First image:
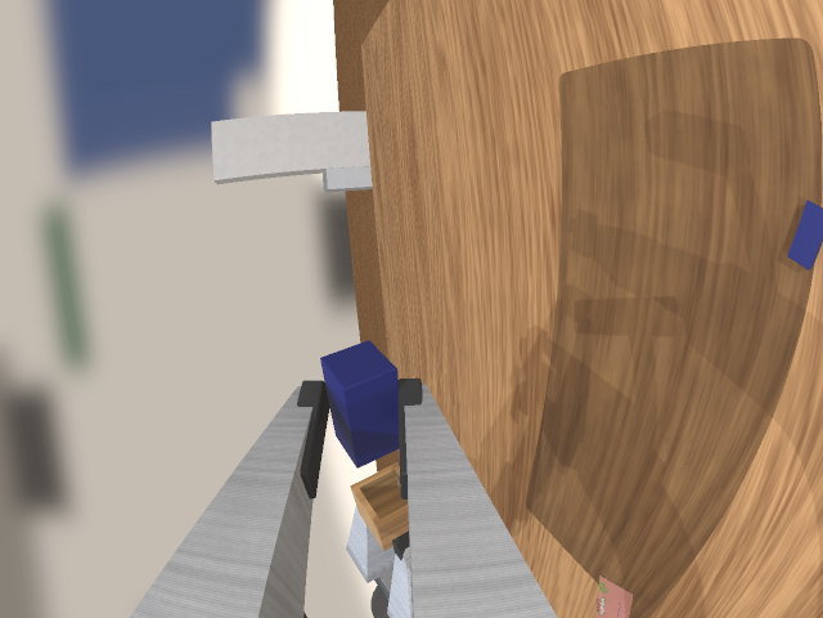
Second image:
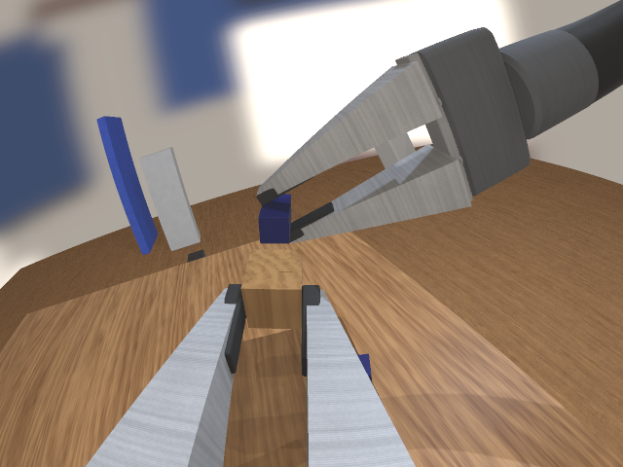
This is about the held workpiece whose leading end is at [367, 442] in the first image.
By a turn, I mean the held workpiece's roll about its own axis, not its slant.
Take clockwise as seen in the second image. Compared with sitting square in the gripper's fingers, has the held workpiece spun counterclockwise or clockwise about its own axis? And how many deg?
Clockwise, 31°
